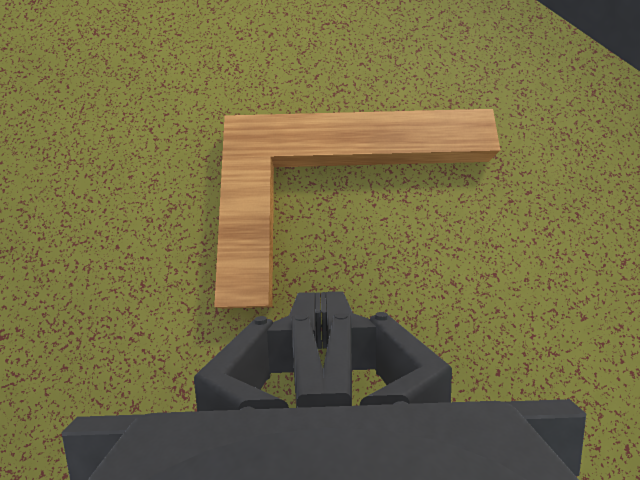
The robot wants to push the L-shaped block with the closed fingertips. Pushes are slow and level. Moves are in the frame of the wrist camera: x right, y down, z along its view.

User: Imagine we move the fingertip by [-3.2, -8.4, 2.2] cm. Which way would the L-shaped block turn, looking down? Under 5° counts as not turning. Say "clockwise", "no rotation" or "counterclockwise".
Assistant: clockwise
